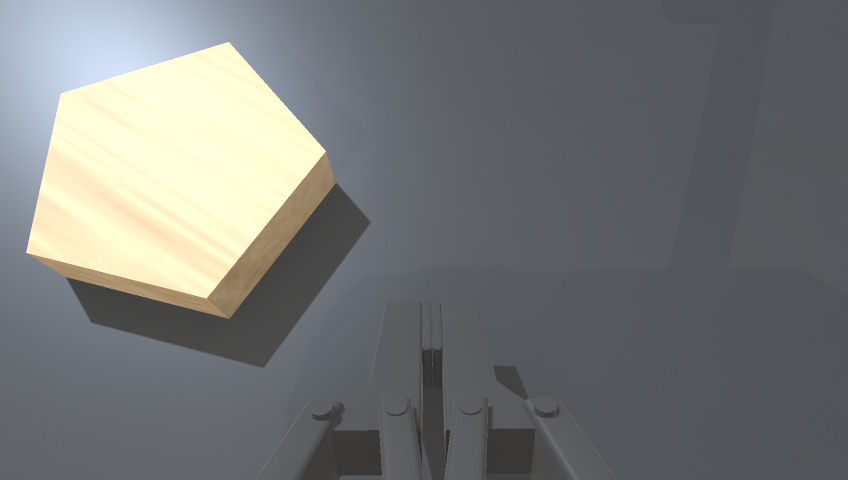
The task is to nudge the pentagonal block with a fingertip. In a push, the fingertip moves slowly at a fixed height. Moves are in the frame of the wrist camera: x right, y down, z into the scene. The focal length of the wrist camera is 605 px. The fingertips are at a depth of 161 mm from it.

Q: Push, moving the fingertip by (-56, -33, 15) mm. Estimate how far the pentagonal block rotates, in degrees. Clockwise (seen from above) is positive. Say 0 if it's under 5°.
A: 0

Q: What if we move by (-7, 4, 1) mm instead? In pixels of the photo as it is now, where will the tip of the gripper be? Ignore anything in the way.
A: (405, 335)

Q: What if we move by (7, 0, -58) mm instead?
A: (474, 368)
